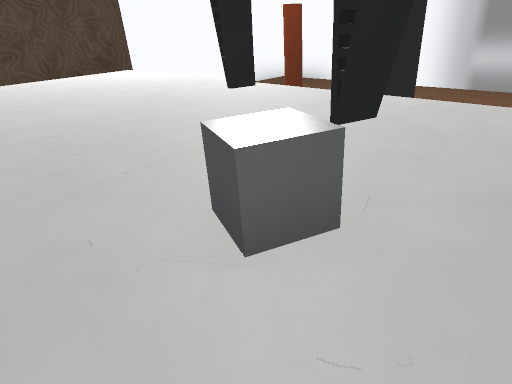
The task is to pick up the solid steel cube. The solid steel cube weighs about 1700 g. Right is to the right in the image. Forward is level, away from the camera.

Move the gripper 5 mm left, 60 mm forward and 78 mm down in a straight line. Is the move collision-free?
No.
